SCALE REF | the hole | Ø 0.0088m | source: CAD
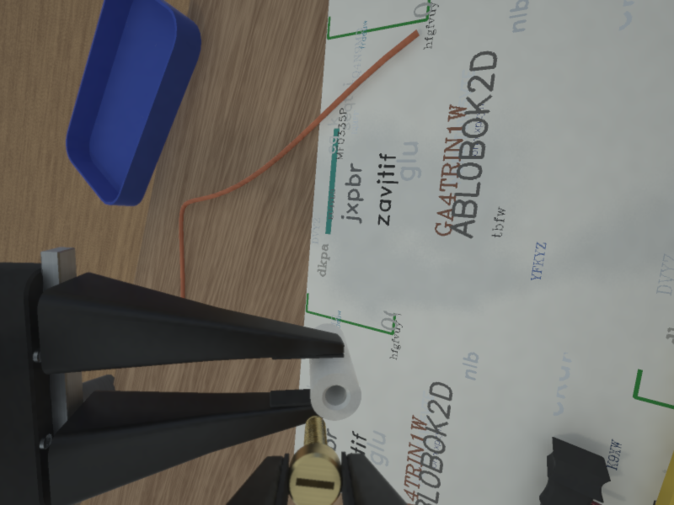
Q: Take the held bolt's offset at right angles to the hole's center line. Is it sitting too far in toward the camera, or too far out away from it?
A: Too far out away from it
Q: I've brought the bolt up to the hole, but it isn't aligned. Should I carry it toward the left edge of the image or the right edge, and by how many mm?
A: The right edge, 9.2 mm
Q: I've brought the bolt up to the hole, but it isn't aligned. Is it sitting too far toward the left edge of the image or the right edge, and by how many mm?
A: The left edge, 9.2 mm
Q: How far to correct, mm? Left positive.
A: -9.2 mm
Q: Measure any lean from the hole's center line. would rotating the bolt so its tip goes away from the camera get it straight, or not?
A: no
